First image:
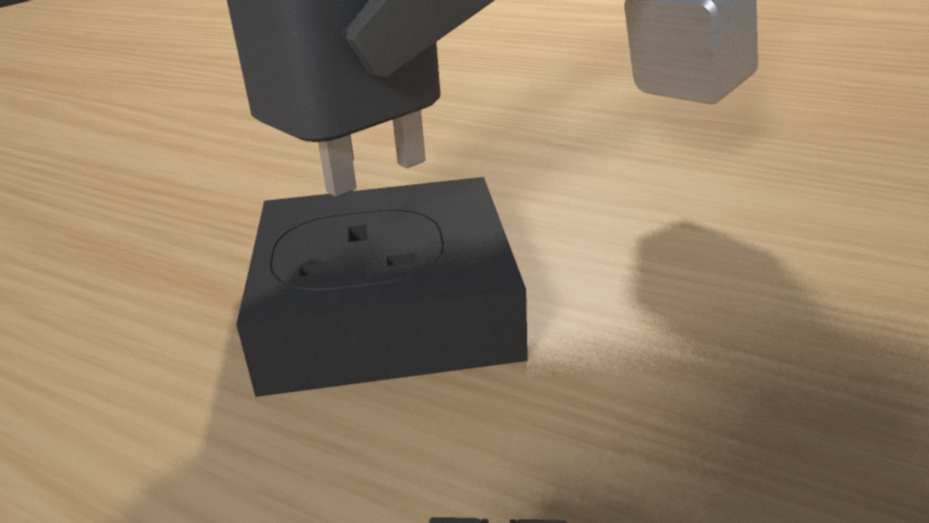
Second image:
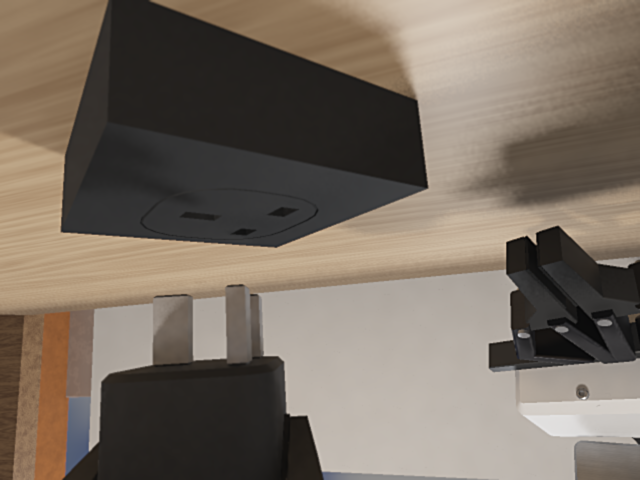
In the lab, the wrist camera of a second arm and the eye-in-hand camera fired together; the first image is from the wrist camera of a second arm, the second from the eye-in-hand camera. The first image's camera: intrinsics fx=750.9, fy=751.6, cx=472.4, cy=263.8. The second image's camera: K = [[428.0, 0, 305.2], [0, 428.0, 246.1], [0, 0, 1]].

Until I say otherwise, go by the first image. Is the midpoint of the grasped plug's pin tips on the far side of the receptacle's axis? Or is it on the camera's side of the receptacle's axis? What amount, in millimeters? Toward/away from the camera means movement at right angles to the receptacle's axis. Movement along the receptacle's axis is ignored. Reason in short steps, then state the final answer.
The first image: tip at (356, 167), receptacle at (357, 246)
The second image: tip at (205, 293), receptacle at (228, 219)
Let g be the gap along the axis, d the offset away from the first image's camera, and s the offset to the right in the first image
s ≈ 2.6 mm
In the first image it looks 20.4 mm out along the axis: 0.88 g + 0.48 d = 20.4
In the second image it looks -5.8 mm across the axis (right is positive): -0.93 d + 0.36 s = -5.8
Solving: g = 19.2 mm, d = 7.2 mm
So: far side, 7.2 mm

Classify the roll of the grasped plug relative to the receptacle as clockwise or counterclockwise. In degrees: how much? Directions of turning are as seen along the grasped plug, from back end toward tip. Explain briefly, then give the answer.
Across its tip, its midline runs from (309, 185) to (398, 151)
Matched to the receptacle, that would run from (301, 173) to (410, 161)
So it's rolled about 35° counterclockwise
So: counterclockwise, 35°

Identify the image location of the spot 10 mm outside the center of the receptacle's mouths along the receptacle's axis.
(352, 212)

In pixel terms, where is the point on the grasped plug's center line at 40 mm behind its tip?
(333, 9)

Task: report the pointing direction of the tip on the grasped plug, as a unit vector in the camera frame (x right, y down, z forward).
[0.05, 0.86, 0.51]

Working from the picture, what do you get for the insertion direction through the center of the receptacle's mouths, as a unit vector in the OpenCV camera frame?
[0.05, 0.86, 0.51]

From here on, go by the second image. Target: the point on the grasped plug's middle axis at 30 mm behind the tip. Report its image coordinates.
(207, 429)

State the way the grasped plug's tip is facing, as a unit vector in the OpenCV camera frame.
[-0.06, -0.98, 0.20]

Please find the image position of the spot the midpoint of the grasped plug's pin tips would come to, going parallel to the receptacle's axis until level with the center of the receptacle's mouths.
(204, 214)

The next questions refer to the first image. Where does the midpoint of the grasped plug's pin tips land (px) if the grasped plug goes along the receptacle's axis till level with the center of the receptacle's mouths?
(365, 232)
